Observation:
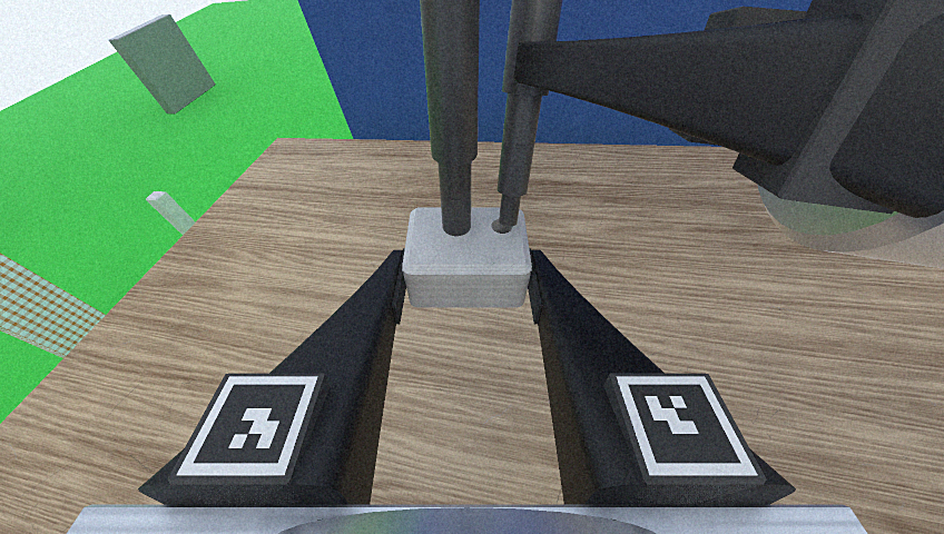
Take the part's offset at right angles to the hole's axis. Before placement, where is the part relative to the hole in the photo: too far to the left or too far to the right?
It's too far to the right.
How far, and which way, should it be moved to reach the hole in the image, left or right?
2 mm left
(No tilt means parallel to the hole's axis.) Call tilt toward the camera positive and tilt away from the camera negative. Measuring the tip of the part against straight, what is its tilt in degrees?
+19°
